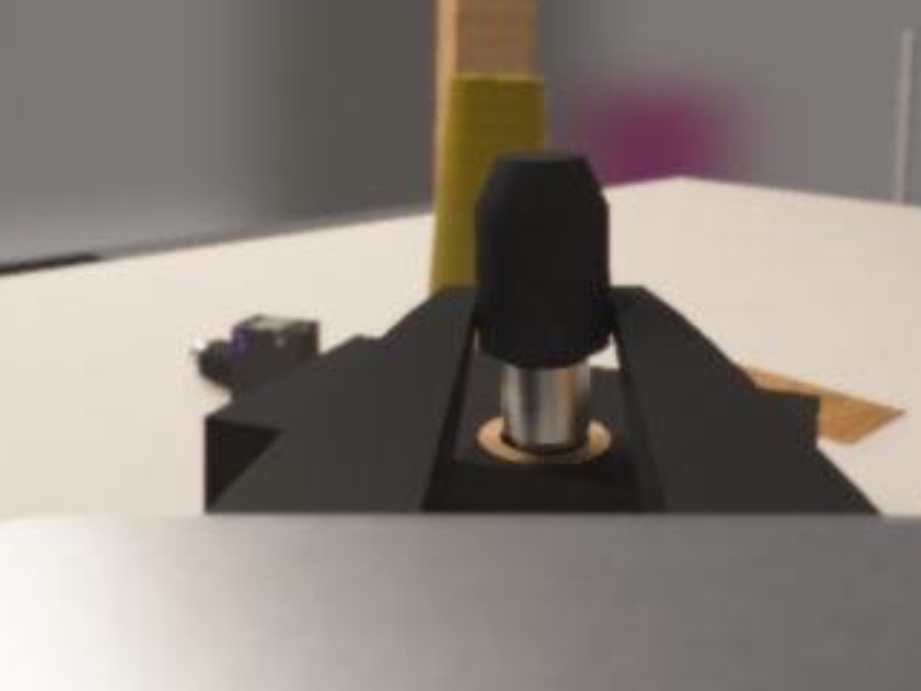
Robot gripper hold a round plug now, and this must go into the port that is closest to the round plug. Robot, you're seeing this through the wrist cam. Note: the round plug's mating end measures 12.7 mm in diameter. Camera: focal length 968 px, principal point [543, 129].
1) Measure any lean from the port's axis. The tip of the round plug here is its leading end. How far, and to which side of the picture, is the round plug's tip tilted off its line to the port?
3° to the right

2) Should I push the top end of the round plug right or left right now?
Right

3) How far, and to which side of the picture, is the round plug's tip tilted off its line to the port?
3° to the right

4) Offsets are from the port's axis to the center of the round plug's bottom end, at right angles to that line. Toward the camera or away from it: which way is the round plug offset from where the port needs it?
Toward

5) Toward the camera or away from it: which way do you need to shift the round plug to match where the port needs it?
Away

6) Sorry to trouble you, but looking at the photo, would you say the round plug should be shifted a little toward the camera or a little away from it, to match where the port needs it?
away
